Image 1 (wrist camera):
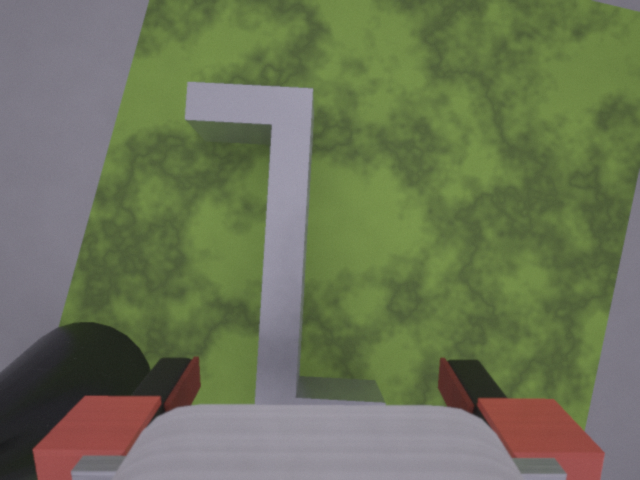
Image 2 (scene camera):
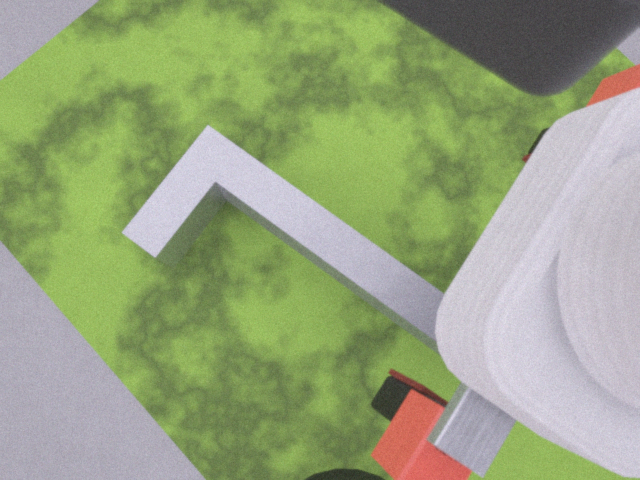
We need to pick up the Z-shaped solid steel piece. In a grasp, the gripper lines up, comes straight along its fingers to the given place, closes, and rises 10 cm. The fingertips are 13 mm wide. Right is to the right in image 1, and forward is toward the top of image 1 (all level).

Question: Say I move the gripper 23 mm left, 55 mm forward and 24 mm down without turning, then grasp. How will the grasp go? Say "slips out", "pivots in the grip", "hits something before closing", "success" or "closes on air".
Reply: success

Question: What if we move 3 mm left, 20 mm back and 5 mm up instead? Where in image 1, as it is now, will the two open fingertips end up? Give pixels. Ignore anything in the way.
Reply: (185, 431) and (433, 433)

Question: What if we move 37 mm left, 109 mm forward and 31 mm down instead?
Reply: (144, 116) and (336, 117)

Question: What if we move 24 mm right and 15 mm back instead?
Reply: (263, 412) and (502, 413)

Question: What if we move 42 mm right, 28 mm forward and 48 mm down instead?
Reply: (313, 287) and (493, 288)
